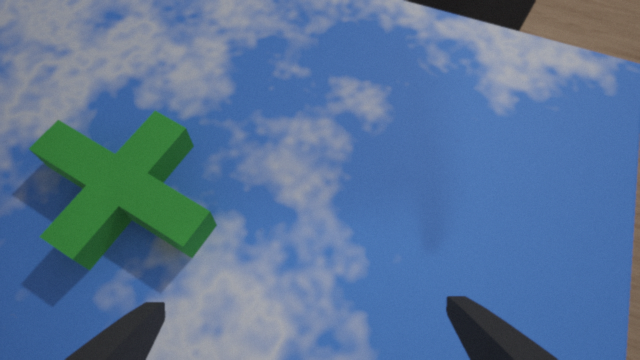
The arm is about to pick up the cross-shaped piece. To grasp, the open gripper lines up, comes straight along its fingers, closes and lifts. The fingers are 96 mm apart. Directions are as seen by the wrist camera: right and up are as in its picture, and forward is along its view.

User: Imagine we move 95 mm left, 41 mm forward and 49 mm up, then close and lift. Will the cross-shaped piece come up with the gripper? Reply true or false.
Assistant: true
